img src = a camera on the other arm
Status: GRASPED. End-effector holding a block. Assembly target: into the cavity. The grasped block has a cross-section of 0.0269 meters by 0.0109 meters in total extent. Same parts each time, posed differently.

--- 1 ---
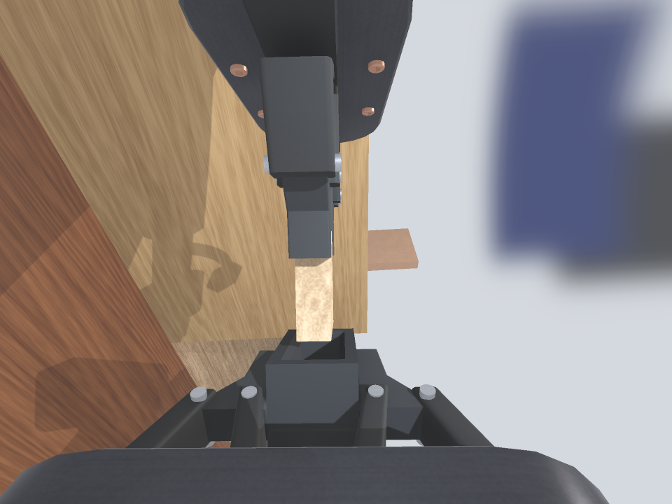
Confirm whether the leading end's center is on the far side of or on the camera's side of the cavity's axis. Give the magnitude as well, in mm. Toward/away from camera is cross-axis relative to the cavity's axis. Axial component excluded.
0.0 mm
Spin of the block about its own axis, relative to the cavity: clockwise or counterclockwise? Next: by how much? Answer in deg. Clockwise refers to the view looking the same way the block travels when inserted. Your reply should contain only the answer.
0°
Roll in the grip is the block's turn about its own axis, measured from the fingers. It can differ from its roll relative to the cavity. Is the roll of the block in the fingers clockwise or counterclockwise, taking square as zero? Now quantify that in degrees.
0°
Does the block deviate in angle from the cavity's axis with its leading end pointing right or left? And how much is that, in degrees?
0°
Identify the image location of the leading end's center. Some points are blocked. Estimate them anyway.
(317, 331)

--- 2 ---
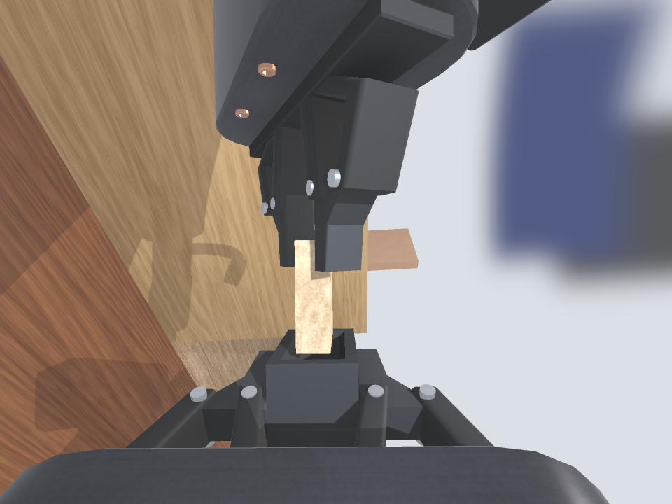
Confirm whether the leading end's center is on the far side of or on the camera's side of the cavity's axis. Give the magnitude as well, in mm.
0.1 mm to the far side
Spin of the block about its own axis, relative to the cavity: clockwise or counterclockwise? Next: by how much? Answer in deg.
0°
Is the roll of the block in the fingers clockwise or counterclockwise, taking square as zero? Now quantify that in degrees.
28° clockwise
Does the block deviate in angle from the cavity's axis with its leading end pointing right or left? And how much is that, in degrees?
0°
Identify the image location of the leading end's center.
(316, 342)

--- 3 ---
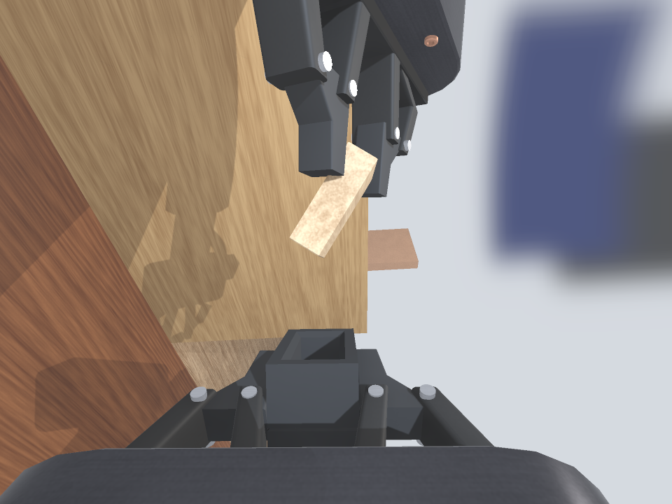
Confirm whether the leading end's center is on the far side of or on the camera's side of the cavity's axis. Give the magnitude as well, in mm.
0.2 mm to the far side
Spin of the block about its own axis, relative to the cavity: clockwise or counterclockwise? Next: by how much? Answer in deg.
1° clockwise
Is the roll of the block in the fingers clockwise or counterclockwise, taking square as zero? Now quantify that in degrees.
25° counterclockwise
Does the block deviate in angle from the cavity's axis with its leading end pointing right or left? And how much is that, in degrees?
32° left
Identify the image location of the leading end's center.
(308, 249)
